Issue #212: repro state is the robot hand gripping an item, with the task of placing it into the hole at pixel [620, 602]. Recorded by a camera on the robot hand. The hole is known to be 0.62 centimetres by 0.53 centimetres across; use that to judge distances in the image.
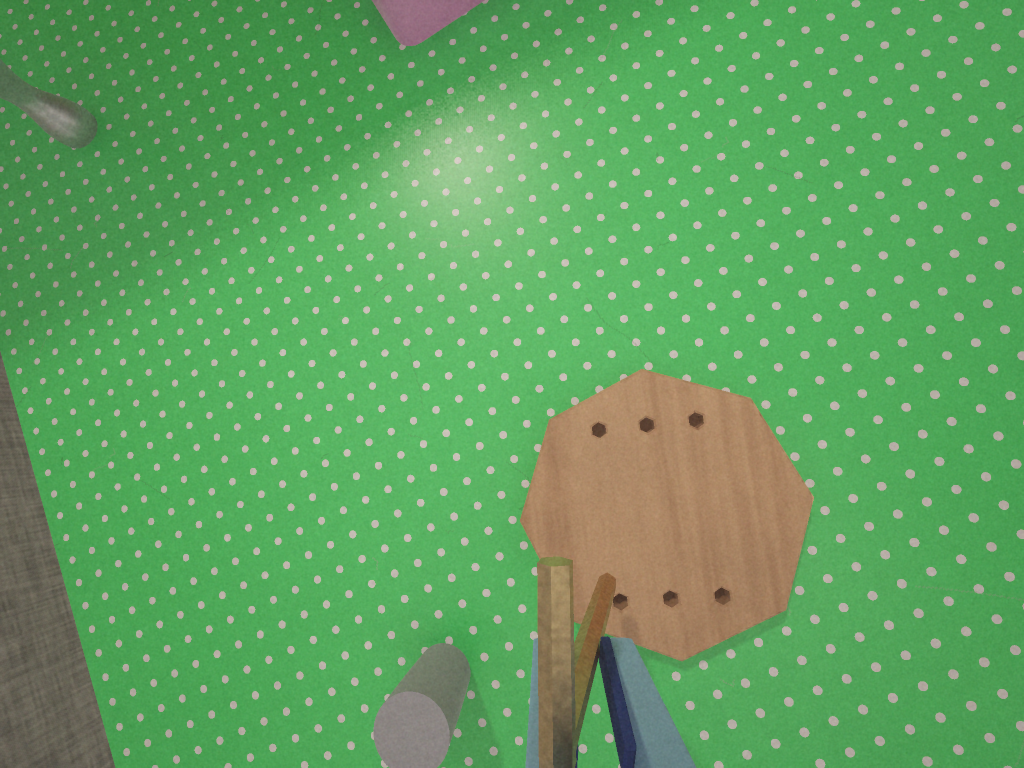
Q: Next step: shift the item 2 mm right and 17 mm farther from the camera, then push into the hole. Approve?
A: Not yet. Swing the item's rear end 10° right and 3° farther from the camera, pivoting on its leading end. Roll it 6° counterclockwise, as seen from its rear end. Then make that move, and slide it straight in.
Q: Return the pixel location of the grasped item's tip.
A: (607, 581)
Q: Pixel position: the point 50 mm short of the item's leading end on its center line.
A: (583, 659)
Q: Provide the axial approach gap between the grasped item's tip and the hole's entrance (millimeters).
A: 27 mm
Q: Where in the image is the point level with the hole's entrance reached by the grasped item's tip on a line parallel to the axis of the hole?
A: (601, 556)
